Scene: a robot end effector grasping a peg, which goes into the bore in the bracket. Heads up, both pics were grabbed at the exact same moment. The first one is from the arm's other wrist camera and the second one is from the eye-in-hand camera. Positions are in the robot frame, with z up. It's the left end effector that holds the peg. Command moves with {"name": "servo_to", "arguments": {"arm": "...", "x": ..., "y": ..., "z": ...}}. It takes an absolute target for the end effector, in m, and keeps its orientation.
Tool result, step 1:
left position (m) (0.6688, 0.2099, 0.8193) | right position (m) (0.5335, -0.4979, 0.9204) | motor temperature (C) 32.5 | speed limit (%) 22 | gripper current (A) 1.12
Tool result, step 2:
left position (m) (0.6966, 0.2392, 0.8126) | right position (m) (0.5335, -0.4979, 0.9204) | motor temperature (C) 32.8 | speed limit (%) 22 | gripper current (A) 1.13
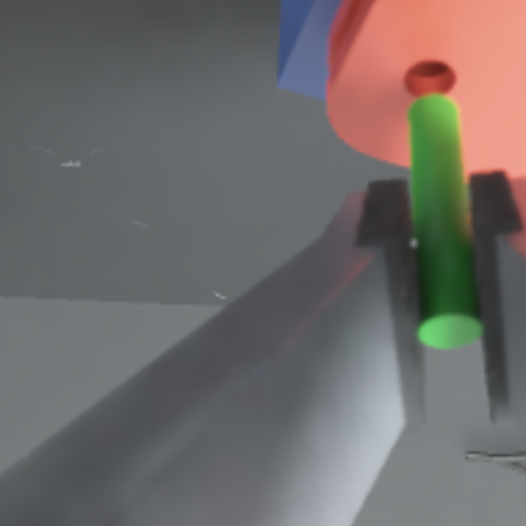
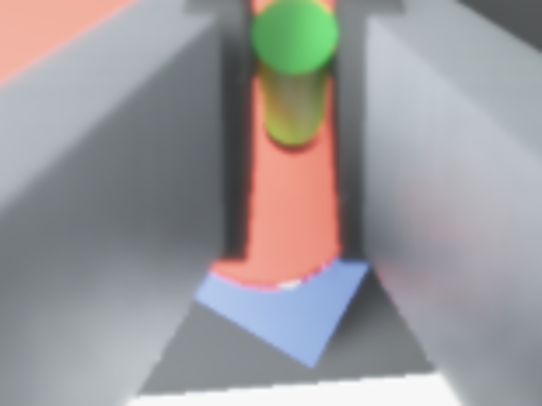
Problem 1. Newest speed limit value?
22%
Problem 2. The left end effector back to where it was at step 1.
{"name": "servo_to", "arguments": {"arm": "left", "x": 0.6688, "y": 0.2099, "z": 0.8193}}
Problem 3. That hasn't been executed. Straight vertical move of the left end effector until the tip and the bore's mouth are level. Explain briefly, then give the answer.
Now at (0.6966, 0.2392, 0.8126)
Move by (0.0000, 0.0000, -0.0080)
x: 0.6966 + 0.0000 = 0.6966
y: 0.2392 + 0.0000 = 0.2392
z: 0.8126 - 0.0080 = 0.8046
Answer: {"name": "servo_to", "arguments": {"arm": "left", "x": 0.6966, "y": 0.2392, "z": 0.8046}}
